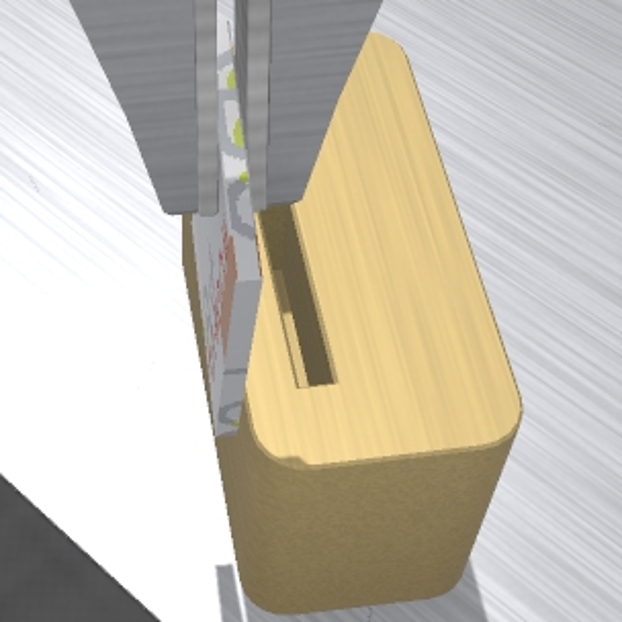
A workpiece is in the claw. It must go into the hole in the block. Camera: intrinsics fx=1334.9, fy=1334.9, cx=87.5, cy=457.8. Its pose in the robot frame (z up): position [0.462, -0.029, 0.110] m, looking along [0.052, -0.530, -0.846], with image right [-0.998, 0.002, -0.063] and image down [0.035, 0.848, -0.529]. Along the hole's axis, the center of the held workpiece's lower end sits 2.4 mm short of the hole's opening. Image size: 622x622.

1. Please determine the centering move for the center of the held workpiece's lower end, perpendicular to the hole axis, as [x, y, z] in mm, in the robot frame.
[-8.8, -7.0, 0.0]
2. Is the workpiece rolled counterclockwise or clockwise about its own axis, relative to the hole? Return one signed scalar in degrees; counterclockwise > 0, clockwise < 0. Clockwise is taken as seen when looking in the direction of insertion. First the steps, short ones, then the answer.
Across its leading end, its midline runs from x=202, y=327 to x=223, y=326
Matched to the hole, that would run from x=203, y=328 to x=223, y=325
So it's rolled about 2° clockwise
=> -2
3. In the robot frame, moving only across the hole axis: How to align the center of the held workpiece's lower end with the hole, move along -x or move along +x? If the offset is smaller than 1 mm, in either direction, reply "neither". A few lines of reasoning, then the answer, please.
Move right ≈ 7.9 mm, along [-0.99, 0.12, 0.00]
Move farther from the camera ≈ 8.0 mm, along [-0.12, -0.99, 0.00]
x: 7.9 × -0.99 + 8.0 × -0.12 = -8.8 mm
=> -x
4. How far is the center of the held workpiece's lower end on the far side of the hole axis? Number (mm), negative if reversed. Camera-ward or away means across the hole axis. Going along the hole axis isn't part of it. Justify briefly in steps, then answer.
Leading end at x=213, y=327, hole at x=293, y=284
Gap along the axis ≈ 2.4 mm
Pushed straight in, it lands at x=212, y=341
Its miss has a component of 61.1 px closer to the camera
Scale that way ≈ 7.63 px/mm
Offset = 61.1 / 7.63 = 8.0 mm
=> -8.0
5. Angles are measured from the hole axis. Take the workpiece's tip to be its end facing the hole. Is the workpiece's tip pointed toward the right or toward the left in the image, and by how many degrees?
Toward the left, 2°
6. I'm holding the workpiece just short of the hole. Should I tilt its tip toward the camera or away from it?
Toward the camera.
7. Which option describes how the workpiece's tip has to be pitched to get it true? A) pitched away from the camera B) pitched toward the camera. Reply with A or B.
B
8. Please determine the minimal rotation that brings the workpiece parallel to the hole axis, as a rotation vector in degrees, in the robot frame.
[11, 1, 0]
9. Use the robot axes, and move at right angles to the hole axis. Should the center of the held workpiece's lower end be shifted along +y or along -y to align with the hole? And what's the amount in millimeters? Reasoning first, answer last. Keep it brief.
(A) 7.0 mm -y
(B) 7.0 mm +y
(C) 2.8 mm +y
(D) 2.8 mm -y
Move right ≈ 7.9 mm, along [-0.99, 0.12, 0.00]
Move farther from the camera ≈ 8.0 mm, along [-0.12, -0.99, 0.00]
y: 7.9 × 0.12 + 8.0 × -0.99 = -7.0 mm
=> A
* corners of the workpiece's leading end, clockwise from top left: x=191, y=224, x=211, y=223, x=236, y=436, x=215, y=437
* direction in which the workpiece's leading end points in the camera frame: [0.04, 0.36, 0.93]
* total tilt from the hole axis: 11°
